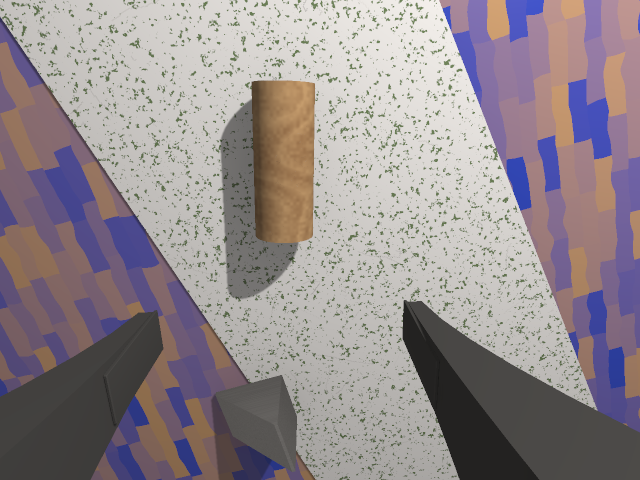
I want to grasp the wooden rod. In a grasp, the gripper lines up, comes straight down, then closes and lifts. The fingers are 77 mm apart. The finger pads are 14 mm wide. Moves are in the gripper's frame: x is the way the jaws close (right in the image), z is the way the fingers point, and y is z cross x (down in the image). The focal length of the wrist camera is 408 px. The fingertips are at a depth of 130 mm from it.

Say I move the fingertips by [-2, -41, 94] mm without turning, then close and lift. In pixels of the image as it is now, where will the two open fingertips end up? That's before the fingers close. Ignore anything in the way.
[209, 165] and [360, 161]

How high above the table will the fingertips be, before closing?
31 mm

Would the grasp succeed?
No
